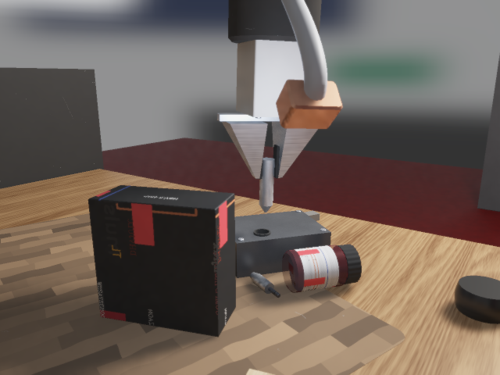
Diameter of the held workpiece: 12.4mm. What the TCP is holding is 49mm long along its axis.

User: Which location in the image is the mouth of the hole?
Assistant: [262, 231]

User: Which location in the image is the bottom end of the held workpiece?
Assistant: [265, 212]

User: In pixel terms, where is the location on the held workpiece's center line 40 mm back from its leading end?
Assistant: [267, 169]

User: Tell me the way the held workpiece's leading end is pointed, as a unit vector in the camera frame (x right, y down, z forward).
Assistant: [-0.03, 0.96, 0.27]

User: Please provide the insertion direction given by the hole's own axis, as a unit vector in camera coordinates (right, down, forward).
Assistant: [0.00, 0.97, 0.25]

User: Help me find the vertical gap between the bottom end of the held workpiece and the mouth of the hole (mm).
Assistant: 17.9 mm

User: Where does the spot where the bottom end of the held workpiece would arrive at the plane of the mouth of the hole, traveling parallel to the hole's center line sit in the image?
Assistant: [265, 230]

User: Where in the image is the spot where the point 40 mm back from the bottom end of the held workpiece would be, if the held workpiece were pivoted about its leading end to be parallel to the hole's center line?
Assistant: [265, 169]

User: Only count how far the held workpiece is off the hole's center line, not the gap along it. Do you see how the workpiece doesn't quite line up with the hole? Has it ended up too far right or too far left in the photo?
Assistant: It's ended up too far right.

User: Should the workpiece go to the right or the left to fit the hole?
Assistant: It should go to the left.

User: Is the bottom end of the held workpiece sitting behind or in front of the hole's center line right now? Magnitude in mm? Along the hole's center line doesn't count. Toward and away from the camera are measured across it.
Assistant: Can't tell exactly from this view: probably between 7.0 mm in front and 5.0 mm behind. I'd look again from closer, or from another side.

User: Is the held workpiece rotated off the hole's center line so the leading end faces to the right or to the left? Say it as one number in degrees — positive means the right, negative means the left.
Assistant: -2

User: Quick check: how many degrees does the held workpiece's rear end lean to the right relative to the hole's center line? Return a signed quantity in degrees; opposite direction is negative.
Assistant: 2
